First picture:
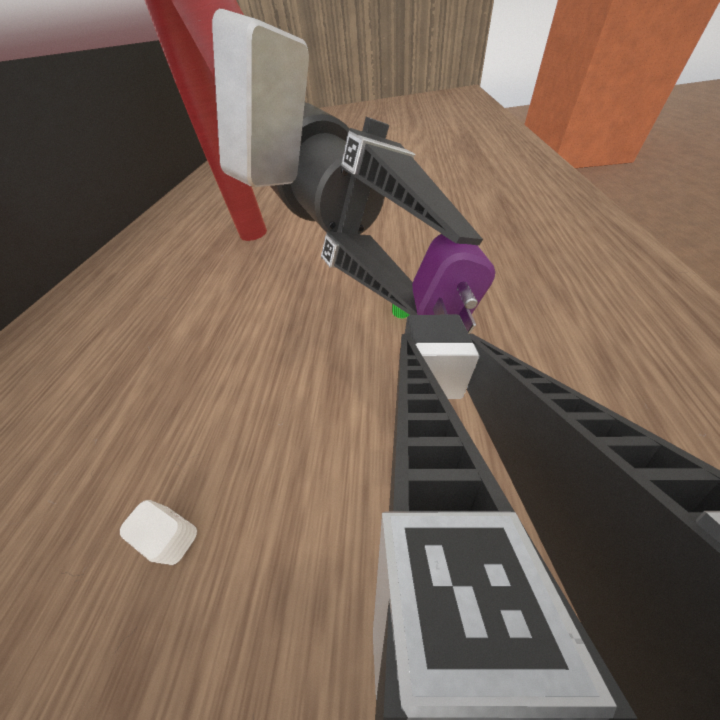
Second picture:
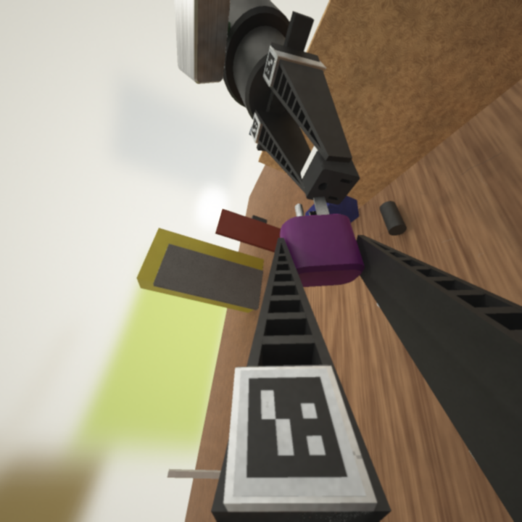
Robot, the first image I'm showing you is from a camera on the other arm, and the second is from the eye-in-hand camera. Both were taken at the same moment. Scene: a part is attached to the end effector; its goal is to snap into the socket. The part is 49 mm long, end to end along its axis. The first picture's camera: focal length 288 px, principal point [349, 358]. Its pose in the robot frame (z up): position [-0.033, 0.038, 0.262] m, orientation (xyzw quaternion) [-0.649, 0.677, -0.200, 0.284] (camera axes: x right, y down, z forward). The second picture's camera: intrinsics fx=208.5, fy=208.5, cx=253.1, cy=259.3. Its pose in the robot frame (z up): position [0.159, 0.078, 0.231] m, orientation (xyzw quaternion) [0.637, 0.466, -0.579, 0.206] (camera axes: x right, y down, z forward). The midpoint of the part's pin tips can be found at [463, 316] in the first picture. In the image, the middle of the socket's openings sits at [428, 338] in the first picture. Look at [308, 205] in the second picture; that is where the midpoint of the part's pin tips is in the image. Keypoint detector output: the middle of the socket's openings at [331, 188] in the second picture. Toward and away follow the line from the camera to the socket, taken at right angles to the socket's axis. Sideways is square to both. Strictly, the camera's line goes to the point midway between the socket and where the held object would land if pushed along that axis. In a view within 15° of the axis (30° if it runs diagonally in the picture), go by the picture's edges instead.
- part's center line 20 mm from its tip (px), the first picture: [453, 293]
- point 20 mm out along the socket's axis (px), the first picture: [420, 312]
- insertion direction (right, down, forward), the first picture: [0.00, 0.67, -0.74]
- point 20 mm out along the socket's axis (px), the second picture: [340, 213]
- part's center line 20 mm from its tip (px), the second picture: [313, 231]
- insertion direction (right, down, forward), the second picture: [-0.02, -0.85, 0.52]
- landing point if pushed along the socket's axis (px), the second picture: [307, 202]
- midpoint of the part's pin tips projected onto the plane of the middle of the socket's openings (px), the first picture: [465, 320]

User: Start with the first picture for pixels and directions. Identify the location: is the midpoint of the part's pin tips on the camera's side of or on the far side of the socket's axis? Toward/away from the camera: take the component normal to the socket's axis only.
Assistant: camera's side

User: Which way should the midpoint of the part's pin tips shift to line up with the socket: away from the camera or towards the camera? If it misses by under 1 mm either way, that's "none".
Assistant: away

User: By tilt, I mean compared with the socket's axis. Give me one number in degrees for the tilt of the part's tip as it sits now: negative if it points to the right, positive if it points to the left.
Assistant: +2.2°

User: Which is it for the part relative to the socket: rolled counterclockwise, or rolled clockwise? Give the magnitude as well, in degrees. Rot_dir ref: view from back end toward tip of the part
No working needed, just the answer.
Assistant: 16.4° counterclockwise

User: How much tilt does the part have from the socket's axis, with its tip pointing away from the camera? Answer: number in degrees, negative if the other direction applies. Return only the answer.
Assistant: -4.1

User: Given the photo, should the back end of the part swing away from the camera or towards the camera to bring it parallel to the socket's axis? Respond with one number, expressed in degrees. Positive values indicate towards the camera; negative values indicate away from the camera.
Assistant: 4.1

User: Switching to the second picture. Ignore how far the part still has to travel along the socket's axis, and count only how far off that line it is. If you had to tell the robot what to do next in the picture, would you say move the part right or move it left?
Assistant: I'd say move it right.

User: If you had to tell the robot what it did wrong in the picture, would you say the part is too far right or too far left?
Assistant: I'd say it's too far left.
